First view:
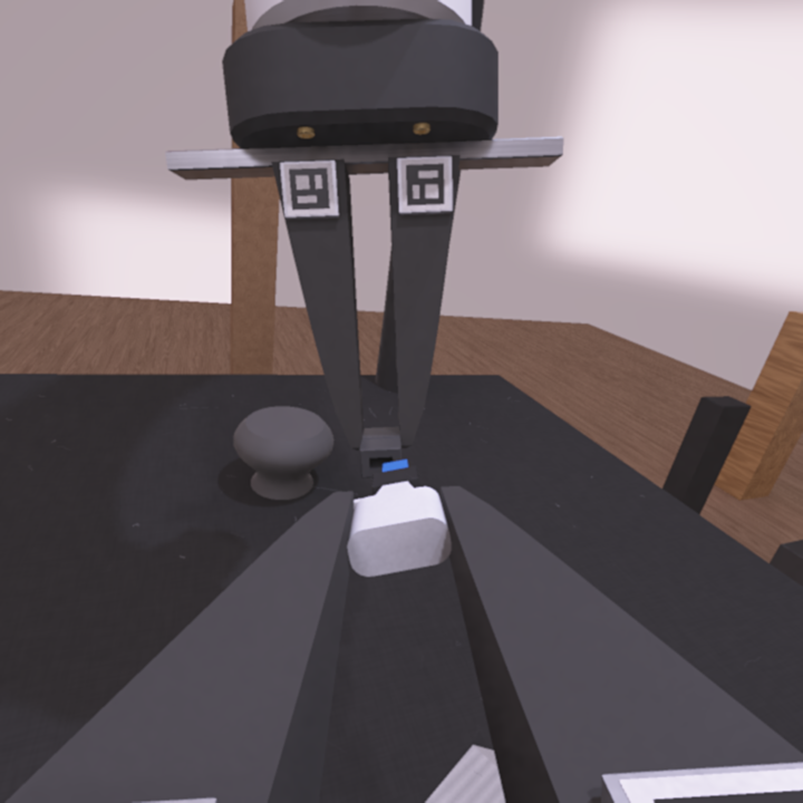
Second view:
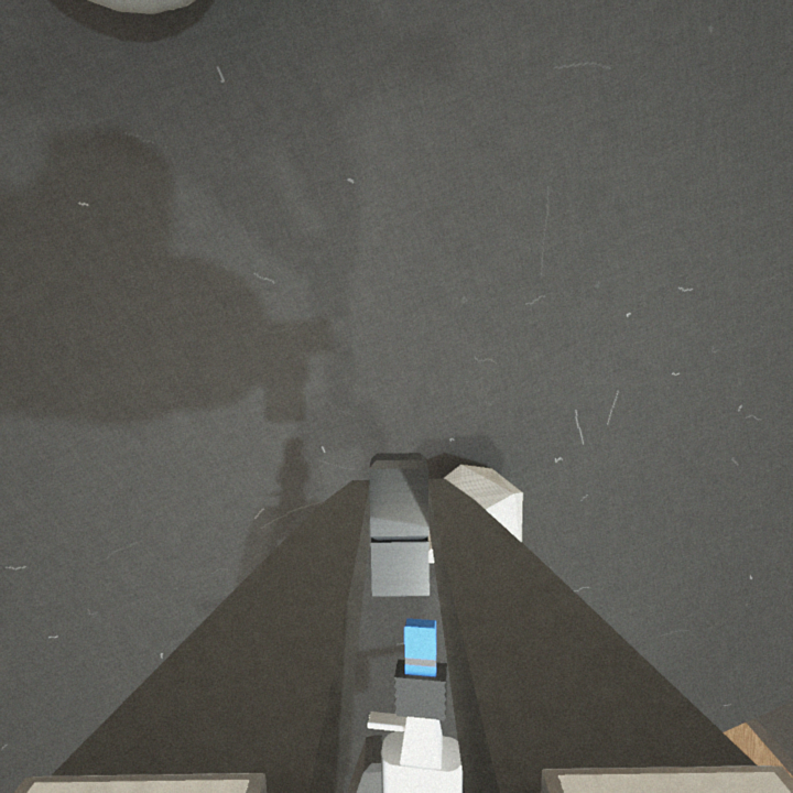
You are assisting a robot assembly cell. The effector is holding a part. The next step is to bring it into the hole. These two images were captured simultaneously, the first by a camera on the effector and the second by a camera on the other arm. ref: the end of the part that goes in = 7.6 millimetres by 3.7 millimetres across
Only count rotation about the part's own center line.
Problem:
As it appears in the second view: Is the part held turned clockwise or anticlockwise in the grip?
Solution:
Clockwise
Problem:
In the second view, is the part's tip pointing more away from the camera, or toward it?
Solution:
Toward
